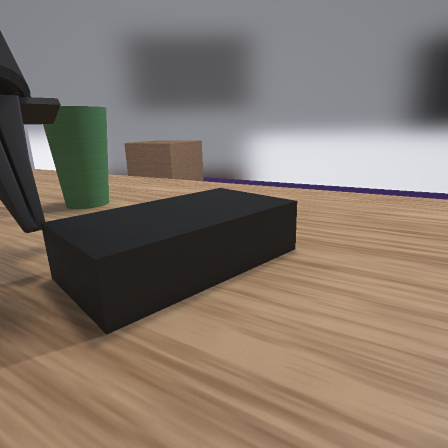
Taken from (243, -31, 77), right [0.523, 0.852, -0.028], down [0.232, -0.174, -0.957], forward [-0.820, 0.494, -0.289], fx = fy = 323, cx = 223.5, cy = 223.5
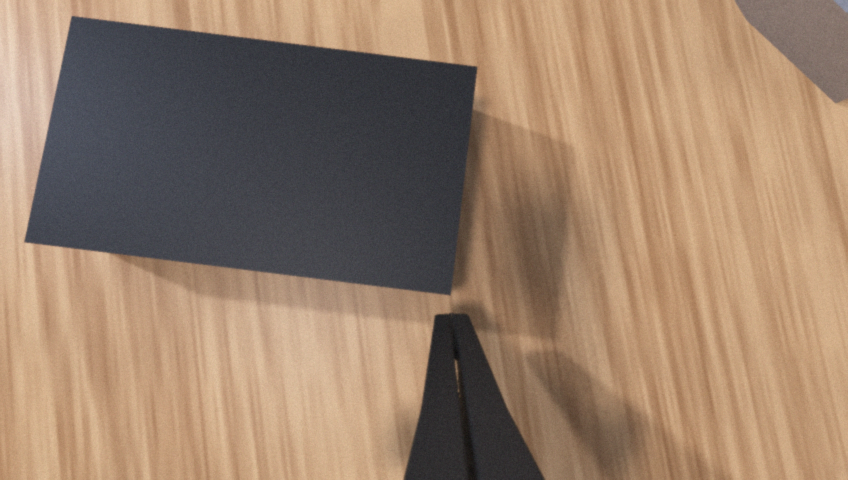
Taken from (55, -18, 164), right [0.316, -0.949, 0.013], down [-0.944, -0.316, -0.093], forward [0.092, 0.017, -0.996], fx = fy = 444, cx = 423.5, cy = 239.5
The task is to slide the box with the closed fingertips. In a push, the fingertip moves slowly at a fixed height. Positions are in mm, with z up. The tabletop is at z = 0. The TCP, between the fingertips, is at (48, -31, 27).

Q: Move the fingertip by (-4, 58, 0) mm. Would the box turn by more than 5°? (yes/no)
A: no
